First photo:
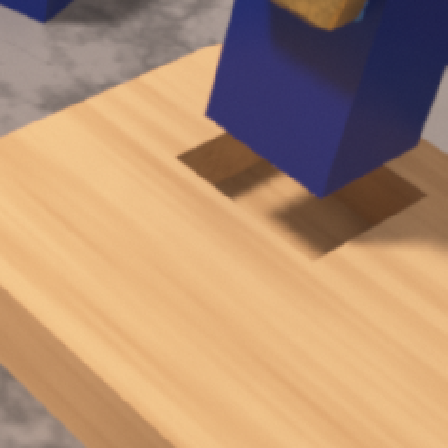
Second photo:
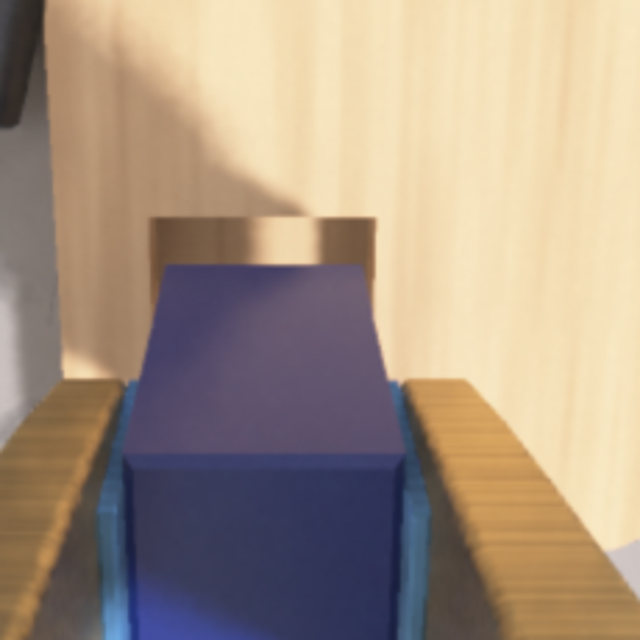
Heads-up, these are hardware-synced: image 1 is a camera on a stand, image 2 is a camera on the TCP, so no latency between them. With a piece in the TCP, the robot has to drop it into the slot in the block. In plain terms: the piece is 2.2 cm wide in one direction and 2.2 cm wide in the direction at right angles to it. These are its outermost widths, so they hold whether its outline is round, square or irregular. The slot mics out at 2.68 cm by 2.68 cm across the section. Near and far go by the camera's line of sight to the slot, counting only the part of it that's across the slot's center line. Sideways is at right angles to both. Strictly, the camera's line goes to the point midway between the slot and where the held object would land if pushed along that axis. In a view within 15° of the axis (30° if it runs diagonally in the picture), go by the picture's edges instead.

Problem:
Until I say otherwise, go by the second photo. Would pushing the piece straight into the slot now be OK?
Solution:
Yes. It's lined up and straight, so guide it straight in.
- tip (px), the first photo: (308, 135)
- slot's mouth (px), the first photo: (300, 176)
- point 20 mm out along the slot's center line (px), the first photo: (334, 70)
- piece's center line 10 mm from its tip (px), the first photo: (325, 81)
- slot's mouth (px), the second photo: (262, 325)
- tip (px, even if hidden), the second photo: (263, 352)
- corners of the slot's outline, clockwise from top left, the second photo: (148, 217), (376, 217), (370, 427), (154, 427)
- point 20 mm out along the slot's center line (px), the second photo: (262, 386)
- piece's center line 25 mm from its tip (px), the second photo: (263, 441)
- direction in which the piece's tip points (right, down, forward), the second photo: [0.00, -0.35, 0.94]
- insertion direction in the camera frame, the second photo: [0.00, -0.35, 0.94]
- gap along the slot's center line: 7.5 mm
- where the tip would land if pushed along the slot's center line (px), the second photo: (263, 330)
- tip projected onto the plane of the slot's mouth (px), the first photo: (296, 173)
